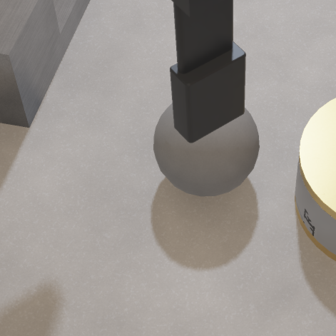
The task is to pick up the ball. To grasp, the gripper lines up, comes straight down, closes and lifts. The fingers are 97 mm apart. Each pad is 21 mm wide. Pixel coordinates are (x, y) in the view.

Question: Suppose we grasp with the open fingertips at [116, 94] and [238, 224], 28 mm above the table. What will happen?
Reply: It's held firmly, and lifts cleanly.
